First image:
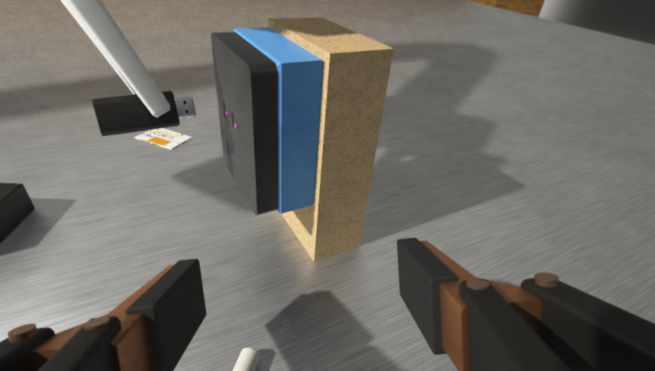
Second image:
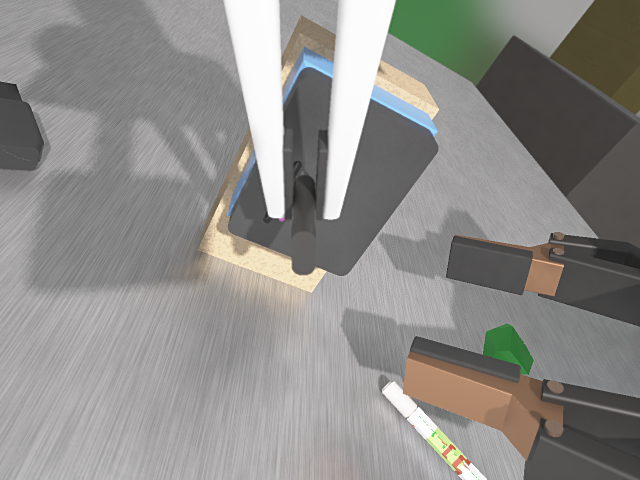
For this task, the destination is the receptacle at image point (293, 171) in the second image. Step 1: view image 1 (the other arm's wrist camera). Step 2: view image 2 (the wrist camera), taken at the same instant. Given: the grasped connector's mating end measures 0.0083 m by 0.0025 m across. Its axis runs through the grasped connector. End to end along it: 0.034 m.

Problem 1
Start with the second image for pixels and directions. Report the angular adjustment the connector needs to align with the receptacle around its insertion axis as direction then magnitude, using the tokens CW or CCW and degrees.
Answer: CW 26
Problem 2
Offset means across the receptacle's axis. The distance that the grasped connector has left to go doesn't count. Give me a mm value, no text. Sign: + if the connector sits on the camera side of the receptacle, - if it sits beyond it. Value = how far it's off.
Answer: 3.2
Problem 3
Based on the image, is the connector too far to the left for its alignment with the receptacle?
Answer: No
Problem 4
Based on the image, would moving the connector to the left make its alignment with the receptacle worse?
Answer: No
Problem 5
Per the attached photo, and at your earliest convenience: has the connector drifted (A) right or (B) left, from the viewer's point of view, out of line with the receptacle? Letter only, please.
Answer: A
